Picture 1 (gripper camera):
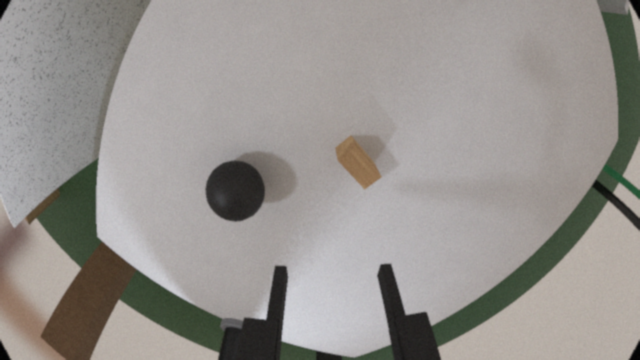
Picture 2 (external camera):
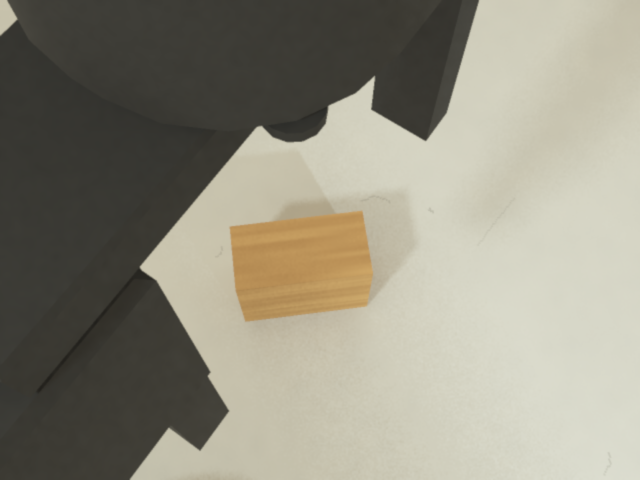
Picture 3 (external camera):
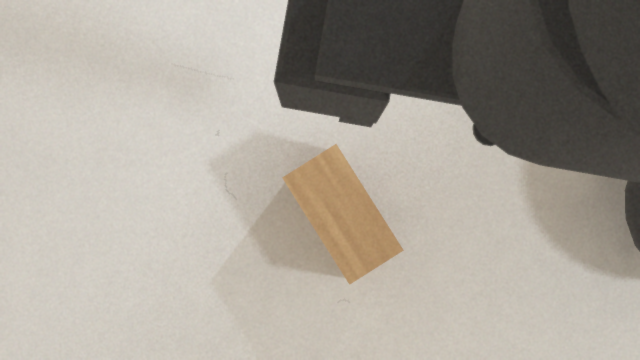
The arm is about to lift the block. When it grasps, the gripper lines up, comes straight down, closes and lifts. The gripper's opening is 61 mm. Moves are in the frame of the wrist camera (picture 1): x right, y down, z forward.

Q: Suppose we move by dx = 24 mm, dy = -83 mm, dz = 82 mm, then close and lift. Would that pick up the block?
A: Yes

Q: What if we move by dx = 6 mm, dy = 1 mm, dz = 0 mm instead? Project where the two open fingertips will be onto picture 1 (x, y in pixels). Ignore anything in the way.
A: [296, 271] and [386, 268]

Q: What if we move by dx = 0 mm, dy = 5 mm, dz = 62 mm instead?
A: [297, 249] and [361, 248]
